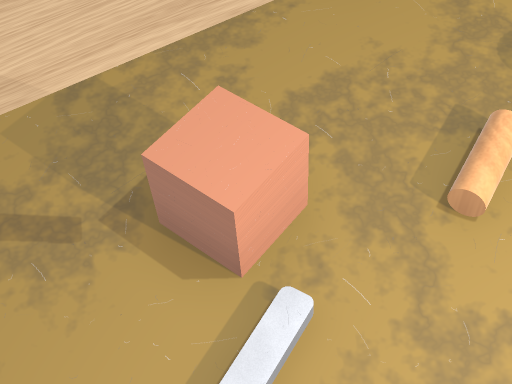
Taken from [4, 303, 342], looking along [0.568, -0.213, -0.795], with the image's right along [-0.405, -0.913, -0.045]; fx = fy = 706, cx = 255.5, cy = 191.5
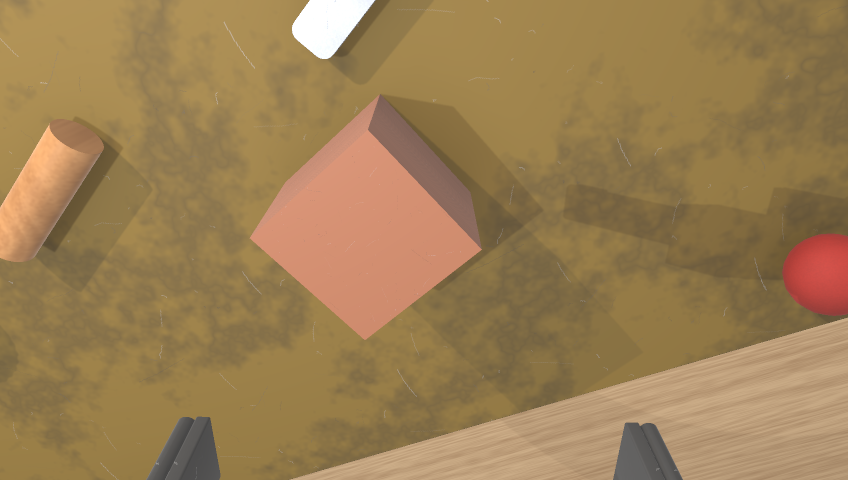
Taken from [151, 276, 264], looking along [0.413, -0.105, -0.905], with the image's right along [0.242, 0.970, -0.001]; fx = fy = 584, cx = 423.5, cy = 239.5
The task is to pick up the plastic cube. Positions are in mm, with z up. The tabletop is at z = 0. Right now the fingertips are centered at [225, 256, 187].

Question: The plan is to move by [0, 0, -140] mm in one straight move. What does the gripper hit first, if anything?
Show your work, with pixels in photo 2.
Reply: Path of the gripper's tip: [417, 448] to [421, 182]
Height above the table: 187 mm to 47 mm
After 125 mm, a finger hits the plastic cube at [325, 211].
Answer: The plastic cube

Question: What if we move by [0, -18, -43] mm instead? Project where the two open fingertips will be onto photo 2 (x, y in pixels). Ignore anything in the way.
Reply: [203, 329] and [491, 333]

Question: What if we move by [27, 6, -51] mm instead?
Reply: [337, 373] and [596, 377]
